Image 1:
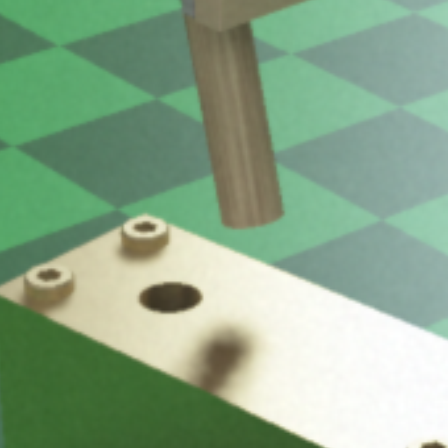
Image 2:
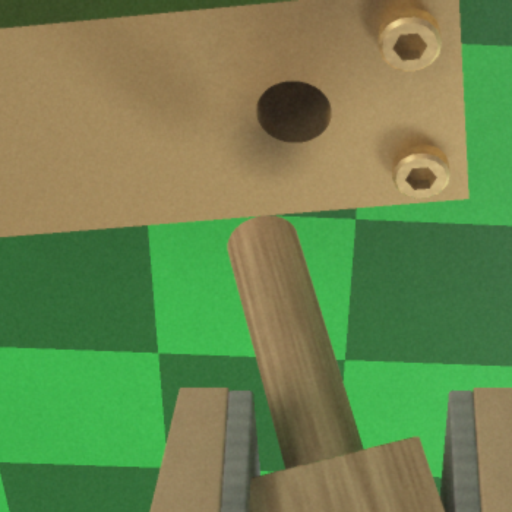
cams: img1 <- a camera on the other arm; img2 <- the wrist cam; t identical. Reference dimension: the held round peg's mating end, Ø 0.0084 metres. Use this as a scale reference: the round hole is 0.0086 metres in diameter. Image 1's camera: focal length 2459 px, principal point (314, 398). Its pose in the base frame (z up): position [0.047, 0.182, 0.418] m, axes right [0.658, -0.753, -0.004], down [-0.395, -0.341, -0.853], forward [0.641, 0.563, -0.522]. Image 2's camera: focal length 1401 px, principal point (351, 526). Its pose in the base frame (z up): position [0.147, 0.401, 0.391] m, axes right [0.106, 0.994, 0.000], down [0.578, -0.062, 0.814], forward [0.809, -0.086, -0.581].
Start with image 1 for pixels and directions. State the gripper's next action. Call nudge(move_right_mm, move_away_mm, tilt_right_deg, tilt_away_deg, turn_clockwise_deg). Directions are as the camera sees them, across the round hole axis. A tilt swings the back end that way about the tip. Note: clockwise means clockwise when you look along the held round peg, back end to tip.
nudge(-11.2, -4.4, 9, -10, 0)
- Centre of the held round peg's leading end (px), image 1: (253, 218)
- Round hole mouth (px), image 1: (170, 297)
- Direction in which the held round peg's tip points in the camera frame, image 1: [0.16, 0.92, 0.37]
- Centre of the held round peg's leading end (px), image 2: (262, 243)
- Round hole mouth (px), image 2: (293, 112)
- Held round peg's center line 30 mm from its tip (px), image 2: (318, 437)
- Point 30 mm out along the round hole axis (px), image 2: (286, 302)
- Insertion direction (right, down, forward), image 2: [0.00, -0.81, 0.58]
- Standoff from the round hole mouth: 9.2 mm
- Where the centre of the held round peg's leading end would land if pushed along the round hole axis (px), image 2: (265, 190)
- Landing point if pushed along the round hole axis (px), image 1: (254, 279)
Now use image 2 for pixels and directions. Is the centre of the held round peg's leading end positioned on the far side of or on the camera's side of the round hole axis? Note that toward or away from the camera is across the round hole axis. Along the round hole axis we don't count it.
Far side
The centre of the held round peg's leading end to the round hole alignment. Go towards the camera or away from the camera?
Towards
